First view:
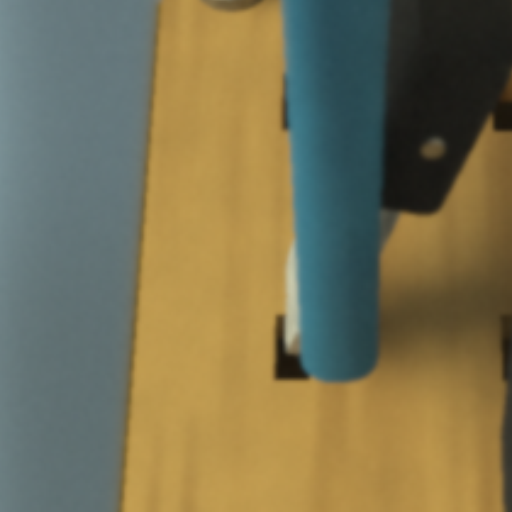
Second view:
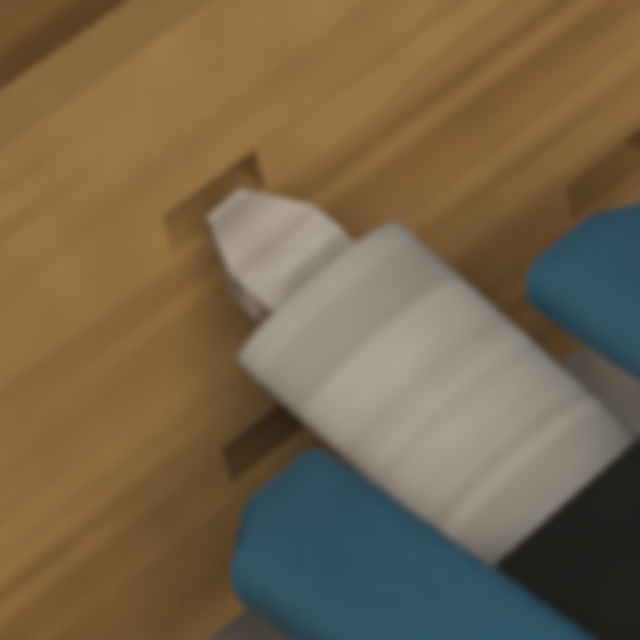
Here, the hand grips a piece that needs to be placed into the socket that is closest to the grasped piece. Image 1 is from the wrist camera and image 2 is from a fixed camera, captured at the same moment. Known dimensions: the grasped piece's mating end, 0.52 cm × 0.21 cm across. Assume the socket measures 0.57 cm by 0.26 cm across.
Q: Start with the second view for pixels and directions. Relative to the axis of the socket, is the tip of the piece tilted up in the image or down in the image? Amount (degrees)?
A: Up, 7°
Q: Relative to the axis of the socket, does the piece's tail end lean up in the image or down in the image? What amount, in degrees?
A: Down, 7°
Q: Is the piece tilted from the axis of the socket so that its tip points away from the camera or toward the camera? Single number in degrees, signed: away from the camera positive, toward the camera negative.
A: -16
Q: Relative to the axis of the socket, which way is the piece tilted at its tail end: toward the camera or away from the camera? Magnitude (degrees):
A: Away, 16°
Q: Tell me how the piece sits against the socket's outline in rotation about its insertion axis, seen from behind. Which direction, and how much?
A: Counterclockwise, 3 degrees
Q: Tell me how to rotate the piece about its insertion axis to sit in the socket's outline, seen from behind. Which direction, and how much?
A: Clockwise, 3 degrees
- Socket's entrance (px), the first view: (292, 347)
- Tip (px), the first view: (291, 341)
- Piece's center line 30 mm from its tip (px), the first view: (437, 31)
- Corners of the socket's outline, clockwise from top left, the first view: (275, 314), (311, 314), (310, 380), (273, 380)
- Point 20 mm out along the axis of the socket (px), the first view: (281, 152)
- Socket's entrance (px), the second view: (213, 201)
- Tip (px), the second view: (223, 207)
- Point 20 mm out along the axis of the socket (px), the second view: (520, 413)
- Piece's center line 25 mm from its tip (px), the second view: (621, 562)
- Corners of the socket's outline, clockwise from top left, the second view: (162, 216), (255, 148), (264, 187), (172, 255)
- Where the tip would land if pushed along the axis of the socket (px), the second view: (214, 200)
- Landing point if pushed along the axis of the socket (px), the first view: (291, 346)
